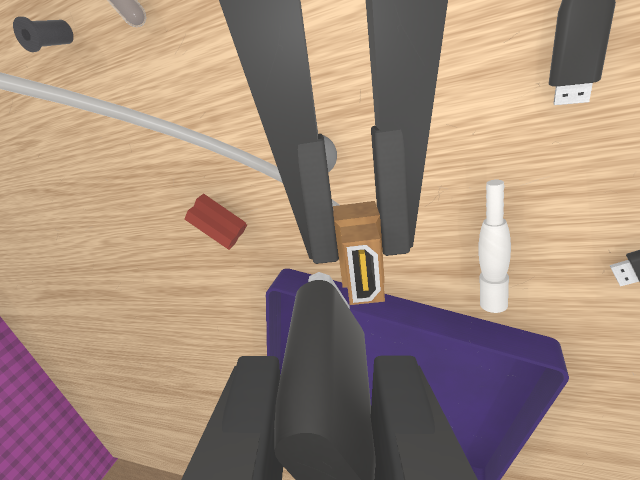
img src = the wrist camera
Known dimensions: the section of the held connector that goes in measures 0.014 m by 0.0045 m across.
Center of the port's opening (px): x=364, y=274

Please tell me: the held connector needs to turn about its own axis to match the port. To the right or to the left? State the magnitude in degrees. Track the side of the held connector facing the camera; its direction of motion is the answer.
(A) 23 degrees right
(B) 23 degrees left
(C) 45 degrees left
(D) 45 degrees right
A

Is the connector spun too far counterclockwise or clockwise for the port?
Counterclockwise
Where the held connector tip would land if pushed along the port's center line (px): x=331, y=280
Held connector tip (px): x=331, y=293

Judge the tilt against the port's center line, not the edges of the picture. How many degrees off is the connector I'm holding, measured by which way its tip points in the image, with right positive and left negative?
2°

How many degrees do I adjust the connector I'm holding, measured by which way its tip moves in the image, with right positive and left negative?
-2°
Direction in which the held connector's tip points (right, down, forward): [0.07, -0.42, 0.90]

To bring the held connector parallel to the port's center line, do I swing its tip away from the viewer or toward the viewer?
Toward

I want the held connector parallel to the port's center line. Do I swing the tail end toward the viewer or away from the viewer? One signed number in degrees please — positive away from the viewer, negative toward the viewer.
2
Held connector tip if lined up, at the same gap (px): x=367, y=287
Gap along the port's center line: 6.2 mm

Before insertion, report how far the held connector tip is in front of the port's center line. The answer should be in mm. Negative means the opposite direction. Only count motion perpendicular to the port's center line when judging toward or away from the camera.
-0.7

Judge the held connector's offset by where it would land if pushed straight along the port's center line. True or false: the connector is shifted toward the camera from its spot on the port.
False
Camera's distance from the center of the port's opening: 9.8 cm
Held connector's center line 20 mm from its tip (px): x=329, y=349
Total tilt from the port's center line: 3 degrees
